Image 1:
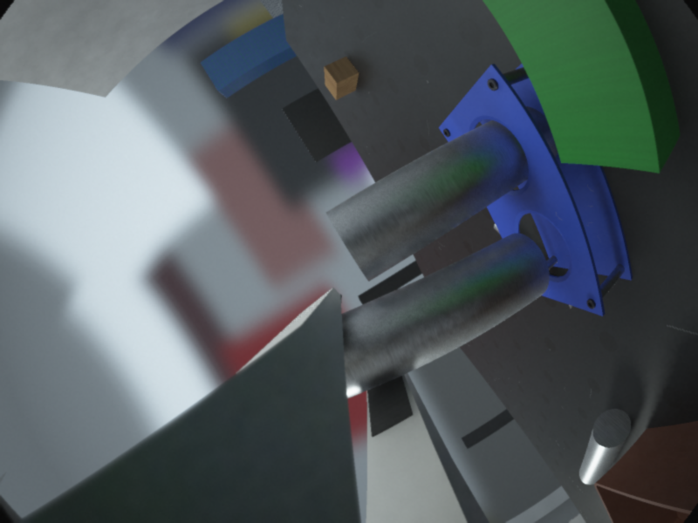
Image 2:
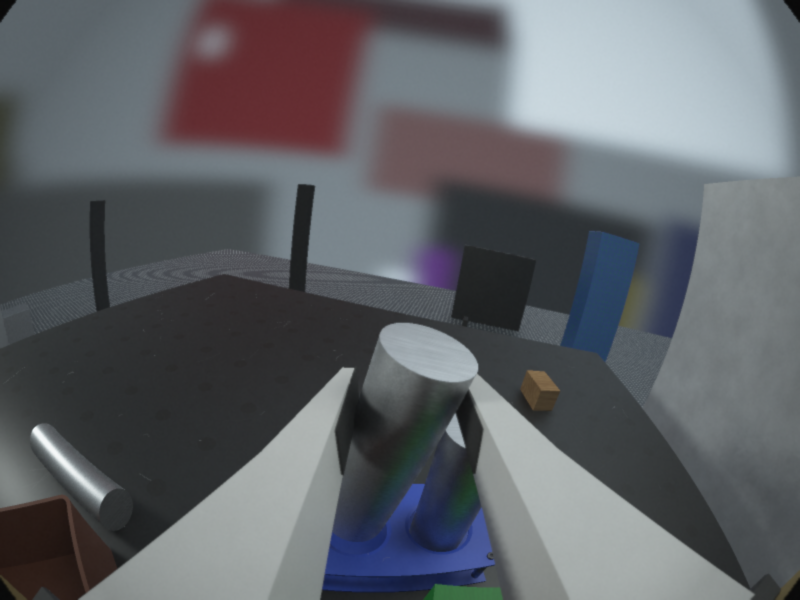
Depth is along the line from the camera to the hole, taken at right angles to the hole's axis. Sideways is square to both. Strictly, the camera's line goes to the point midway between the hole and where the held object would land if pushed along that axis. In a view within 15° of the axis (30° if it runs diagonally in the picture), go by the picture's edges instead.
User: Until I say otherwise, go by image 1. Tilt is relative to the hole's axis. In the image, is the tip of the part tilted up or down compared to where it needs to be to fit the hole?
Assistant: down
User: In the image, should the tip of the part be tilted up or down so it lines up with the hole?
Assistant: up
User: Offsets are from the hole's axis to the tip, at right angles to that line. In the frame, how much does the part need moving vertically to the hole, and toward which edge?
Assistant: 2 mm, toward the top edge
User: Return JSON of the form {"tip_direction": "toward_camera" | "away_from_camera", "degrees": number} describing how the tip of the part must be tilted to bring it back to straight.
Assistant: {"tip_direction": "toward_camera", "degrees": 9}
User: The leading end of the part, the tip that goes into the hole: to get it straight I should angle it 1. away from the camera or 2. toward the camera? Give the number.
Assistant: 2
